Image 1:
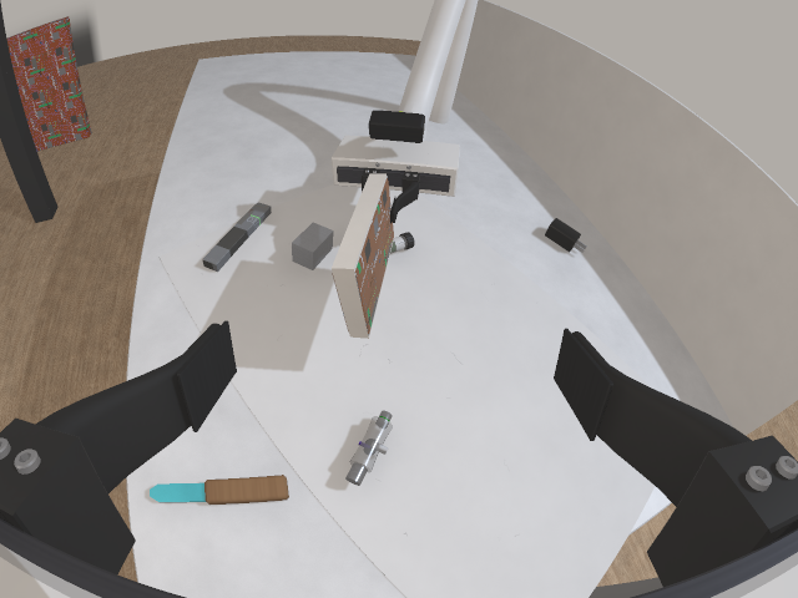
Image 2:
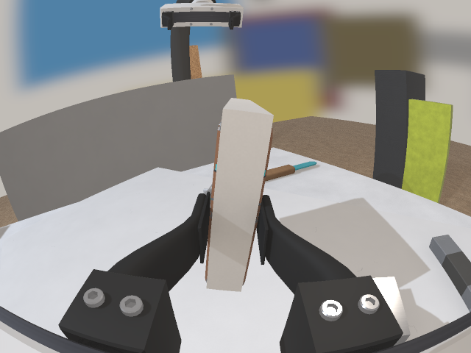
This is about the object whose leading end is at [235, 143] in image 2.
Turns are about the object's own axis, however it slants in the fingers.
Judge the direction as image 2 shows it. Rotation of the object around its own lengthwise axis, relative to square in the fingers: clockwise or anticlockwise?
clockwise
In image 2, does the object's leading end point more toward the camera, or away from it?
away
